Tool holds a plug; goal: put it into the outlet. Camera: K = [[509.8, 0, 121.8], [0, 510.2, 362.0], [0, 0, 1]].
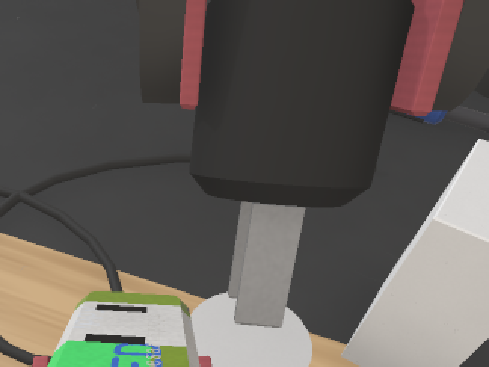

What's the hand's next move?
Twist the plug 4 degrees anticlockwise, as seen from its rear end. Shift the plug 19 mm to the left and 9 mm nearer to the camera. Then guide it straight in.

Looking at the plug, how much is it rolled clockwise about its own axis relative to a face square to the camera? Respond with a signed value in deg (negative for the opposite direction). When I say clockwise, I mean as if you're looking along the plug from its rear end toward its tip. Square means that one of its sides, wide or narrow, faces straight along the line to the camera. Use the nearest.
-9

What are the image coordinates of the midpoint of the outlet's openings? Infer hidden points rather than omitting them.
[118, 322]

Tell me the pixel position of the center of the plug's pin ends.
[252, 310]

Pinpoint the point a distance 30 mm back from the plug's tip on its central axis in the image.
[291, 80]

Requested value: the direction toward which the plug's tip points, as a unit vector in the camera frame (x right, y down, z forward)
[-0.06, 0.91, 0.41]

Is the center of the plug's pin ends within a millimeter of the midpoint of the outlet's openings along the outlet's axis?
Yes

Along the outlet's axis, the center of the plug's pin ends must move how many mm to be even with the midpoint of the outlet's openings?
0 mm

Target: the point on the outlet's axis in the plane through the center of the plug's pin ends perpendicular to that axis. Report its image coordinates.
[118, 320]

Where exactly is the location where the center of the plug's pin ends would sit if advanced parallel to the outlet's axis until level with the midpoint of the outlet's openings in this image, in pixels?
[251, 312]

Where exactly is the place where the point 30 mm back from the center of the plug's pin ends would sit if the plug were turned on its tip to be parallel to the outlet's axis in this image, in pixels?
[284, 79]
